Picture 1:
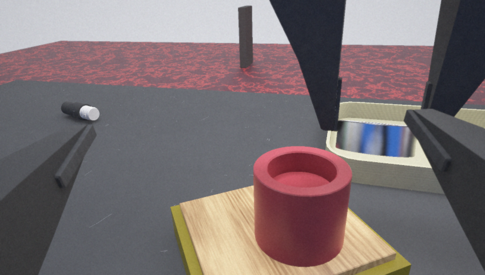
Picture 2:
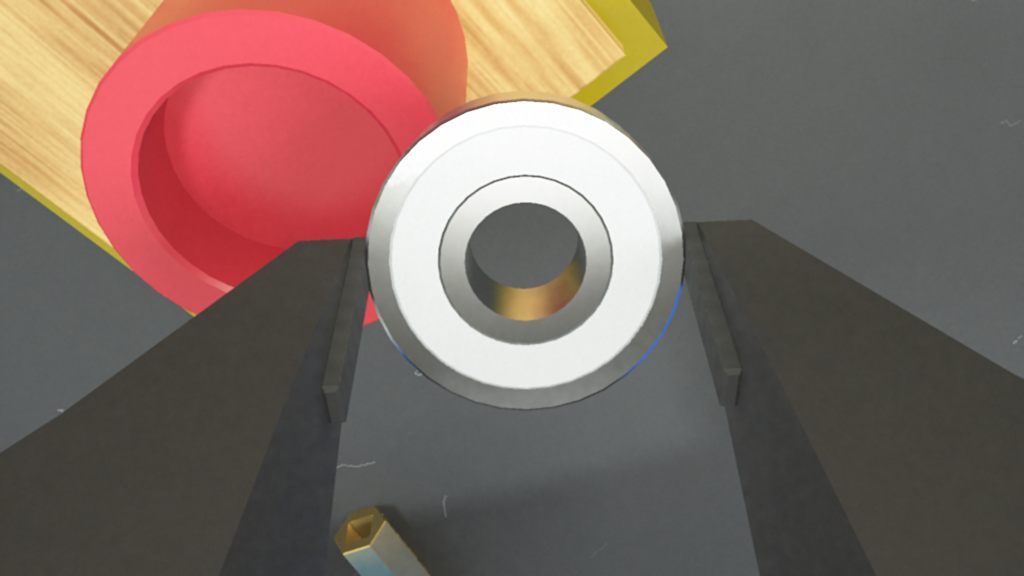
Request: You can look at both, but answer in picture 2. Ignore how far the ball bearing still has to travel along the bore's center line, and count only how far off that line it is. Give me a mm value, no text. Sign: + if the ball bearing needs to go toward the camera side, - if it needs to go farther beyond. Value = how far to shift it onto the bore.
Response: -7

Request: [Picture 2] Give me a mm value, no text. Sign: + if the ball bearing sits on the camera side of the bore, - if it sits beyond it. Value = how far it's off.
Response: 7

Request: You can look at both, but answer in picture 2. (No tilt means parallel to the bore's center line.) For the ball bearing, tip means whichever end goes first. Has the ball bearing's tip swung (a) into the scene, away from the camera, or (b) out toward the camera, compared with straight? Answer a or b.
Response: a

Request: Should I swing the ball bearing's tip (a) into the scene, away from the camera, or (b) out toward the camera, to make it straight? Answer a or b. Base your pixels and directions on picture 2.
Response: b

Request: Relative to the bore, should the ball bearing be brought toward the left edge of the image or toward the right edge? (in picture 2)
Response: It should be brought toward the left edge.

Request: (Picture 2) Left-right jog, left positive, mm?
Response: 28 mm

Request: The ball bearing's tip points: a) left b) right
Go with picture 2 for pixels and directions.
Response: b

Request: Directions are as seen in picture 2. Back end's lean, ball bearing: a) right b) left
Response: b

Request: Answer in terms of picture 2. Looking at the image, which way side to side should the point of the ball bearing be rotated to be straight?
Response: Left
